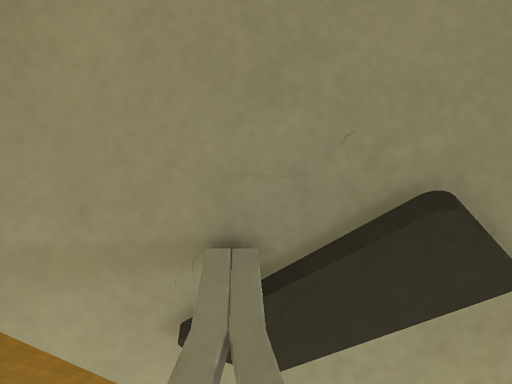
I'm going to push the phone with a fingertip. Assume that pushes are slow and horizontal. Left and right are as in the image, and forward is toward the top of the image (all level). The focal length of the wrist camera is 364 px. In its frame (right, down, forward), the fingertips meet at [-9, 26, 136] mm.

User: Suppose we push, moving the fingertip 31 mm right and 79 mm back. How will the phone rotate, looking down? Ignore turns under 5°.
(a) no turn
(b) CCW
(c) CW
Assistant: b
